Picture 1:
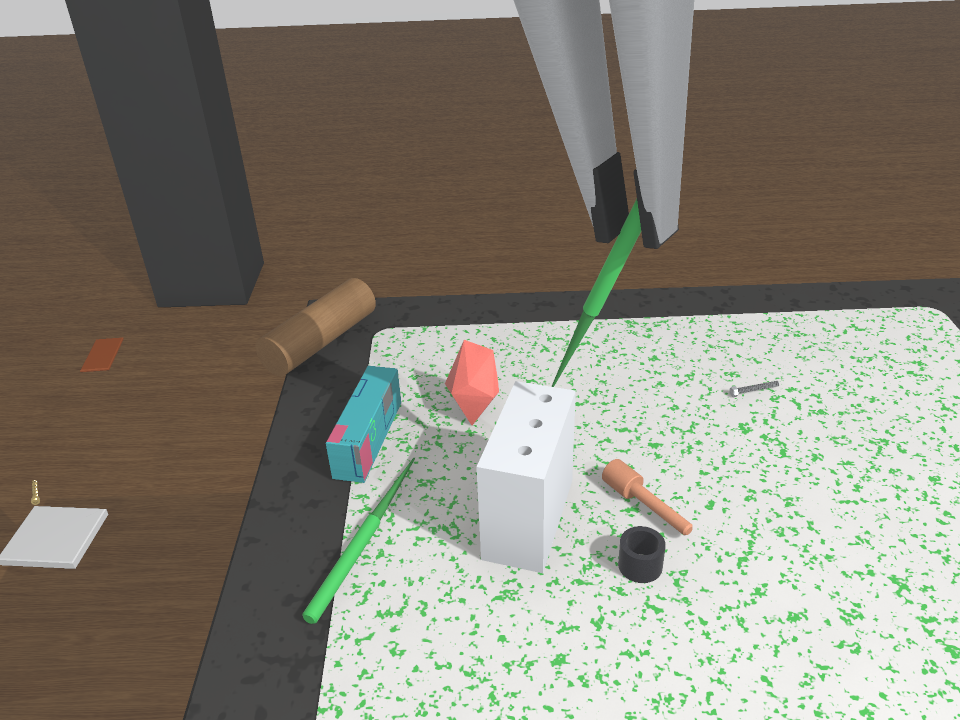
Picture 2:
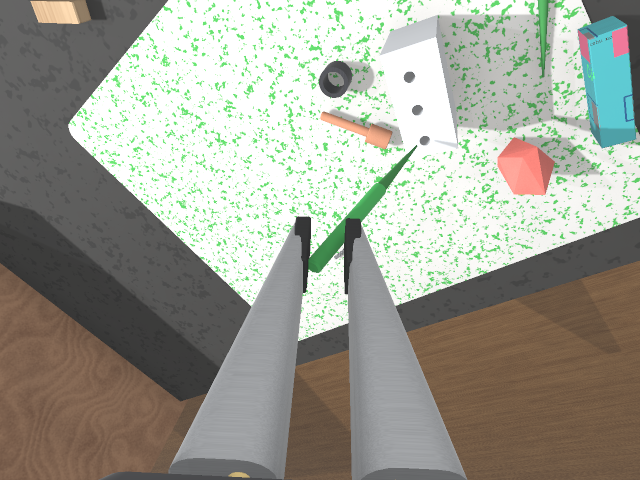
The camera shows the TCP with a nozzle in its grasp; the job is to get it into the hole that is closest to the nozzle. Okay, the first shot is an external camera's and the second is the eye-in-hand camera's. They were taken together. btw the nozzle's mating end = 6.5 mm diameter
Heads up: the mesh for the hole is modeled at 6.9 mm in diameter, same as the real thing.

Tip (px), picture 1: (552, 386)
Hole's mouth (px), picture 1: (545, 398)
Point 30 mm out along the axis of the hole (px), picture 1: (546, 351)
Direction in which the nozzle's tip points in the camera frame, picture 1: [-0.29, 0.70, 0.65]
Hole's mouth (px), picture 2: (424, 140)
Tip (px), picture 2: (416, 145)
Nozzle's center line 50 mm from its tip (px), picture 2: (381, 186)
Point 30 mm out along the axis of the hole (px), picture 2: (423, 161)
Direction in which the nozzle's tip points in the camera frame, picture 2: [0.53, -0.60, 0.60]
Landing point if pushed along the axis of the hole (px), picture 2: (417, 138)
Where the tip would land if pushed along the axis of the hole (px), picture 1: (552, 402)

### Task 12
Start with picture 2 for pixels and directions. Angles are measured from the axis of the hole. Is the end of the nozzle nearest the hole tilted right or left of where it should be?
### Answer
right

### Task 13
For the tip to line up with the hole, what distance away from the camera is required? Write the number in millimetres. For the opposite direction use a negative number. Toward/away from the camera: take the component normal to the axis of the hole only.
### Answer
1.0

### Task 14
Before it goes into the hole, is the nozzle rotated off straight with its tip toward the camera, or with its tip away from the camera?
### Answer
It's rotated with its tip toward the camera.

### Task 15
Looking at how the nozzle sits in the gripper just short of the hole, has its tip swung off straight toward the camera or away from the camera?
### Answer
Its tip has swung 5.0° toward the camera.
